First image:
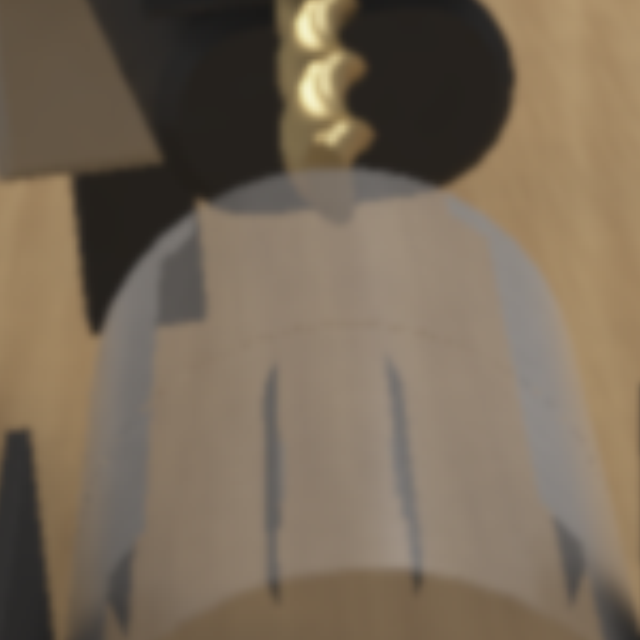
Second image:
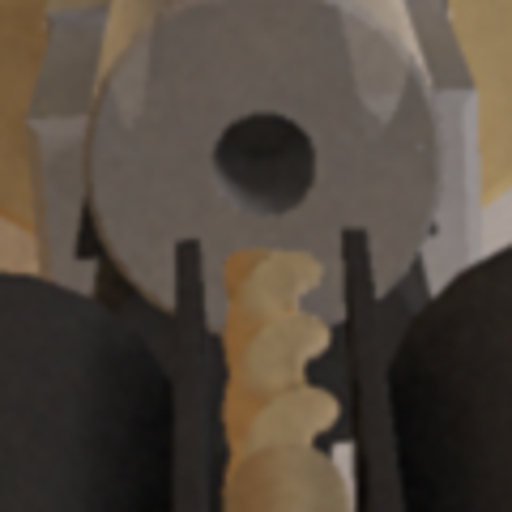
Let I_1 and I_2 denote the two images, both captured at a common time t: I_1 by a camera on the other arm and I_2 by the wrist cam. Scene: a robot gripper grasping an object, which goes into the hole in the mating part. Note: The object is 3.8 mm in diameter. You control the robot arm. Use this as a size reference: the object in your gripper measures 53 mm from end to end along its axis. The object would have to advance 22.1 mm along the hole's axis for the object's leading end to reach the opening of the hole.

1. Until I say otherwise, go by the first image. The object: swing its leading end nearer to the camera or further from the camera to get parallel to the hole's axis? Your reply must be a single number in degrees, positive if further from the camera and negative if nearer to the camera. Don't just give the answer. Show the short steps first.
Leading end at (330, 182)
20 mm back along its center line: (319, 38)
If it were straight, that would be at (319, 38)
The difference has a component of 0.0 px nearer to the camera
At about 21.76 px/mm, that's 0.0 / 21.76 = 0.0 mm
Its back end leans asin(0.0 / 20) = 0° that way
=> 0
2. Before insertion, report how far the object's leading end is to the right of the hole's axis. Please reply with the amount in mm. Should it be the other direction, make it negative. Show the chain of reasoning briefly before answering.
Leading end at (330, 182), hole at (333, 399)
Gap along the axis ≈ 22.1 mm
Pushed straight in, it lands at (346, 395)
Its miss has a component of 13.8 px to the right
Scale that way ≈ 29.49 px/mm
Offset = 13.8 / 29.49 = 0.5 mm
=> 0.5
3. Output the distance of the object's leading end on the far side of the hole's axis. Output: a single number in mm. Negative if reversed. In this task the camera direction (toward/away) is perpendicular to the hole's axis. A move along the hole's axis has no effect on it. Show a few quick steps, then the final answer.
Leading end at (330, 182), hole at (333, 399)
Gap along the axis ≈ 22.1 mm
Pushed straight in, it lands at (346, 395)
Its miss has a component of 3.1 px nearer to the camera
Scale that way ≈ 27.52 px/mm
Offset = 3.1 / 27.52 = 0.1 mm
=> -0.1
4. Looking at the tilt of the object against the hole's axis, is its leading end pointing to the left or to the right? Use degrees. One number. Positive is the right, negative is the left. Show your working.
Leading end at (330, 182)
20 mm back along its center line: (319, 38)
If it were straight, that would be at (319, 38)
The difference has a component of 0.0 px to the left
At about 22.07 px/mm, that's 0.0 / 22.07 = 0.0 mm
Its back end leans asin(0.0 / 20) = 0° that way
=> 0
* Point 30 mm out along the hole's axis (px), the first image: (314, 124)
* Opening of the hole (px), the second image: (264, 165)
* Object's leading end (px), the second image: (272, 271)
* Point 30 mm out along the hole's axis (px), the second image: (273, 335)
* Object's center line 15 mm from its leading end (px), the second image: (279, 374)
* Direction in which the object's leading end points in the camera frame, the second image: [0.03, -0.35, 0.94]
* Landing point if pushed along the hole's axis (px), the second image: (265, 154)
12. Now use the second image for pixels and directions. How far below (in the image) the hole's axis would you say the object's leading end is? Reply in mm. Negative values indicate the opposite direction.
-0.5
